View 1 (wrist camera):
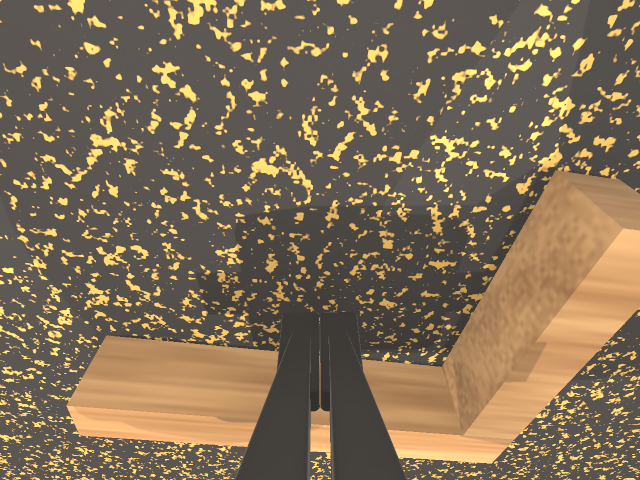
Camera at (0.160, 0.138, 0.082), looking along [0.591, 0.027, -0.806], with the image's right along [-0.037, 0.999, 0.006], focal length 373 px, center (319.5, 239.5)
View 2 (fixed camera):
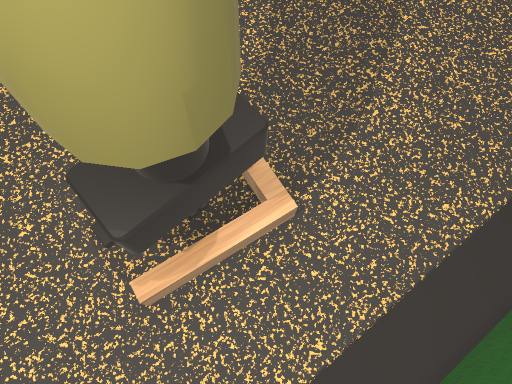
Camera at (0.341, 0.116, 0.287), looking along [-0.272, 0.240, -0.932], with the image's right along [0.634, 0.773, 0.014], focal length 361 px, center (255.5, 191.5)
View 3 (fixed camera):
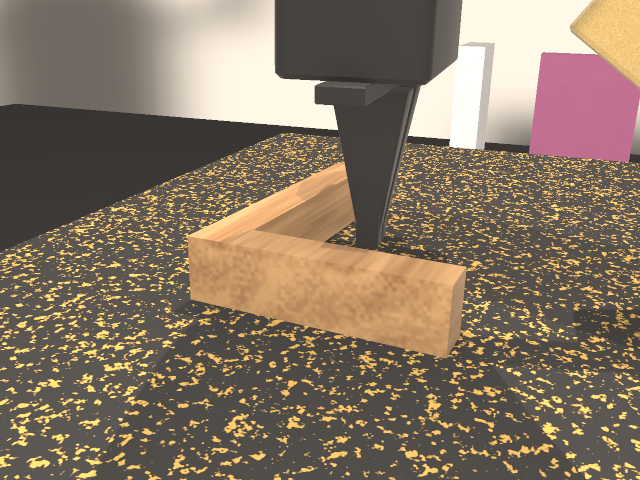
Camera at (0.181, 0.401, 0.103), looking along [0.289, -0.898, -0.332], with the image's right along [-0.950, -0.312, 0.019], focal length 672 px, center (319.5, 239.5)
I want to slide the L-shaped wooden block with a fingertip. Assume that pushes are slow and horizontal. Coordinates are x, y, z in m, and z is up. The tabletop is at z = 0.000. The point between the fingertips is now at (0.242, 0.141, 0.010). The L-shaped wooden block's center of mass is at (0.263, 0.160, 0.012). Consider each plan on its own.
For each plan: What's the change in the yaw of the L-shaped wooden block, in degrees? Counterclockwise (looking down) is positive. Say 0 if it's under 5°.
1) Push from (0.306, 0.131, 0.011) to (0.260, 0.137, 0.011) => -17
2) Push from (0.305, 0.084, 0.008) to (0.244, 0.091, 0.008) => -25
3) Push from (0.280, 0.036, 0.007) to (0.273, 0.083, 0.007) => 0
